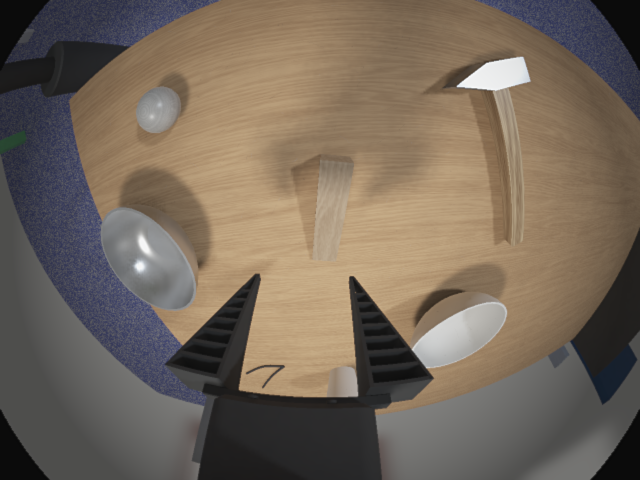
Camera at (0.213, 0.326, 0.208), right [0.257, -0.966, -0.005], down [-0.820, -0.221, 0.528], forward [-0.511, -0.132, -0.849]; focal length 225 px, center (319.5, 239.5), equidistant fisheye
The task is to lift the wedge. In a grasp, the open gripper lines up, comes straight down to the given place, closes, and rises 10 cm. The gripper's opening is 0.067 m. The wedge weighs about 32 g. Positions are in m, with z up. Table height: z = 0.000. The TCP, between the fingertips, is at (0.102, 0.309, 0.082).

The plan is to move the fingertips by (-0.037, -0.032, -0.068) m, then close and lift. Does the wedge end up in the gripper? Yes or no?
No

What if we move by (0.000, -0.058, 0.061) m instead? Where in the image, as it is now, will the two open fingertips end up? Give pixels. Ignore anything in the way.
(337, 362) and (437, 353)

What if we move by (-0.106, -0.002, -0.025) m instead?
(259, 327) and (317, 330)

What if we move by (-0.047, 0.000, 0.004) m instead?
(255, 317) and (331, 320)

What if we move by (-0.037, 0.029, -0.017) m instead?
(231, 286) and (302, 289)
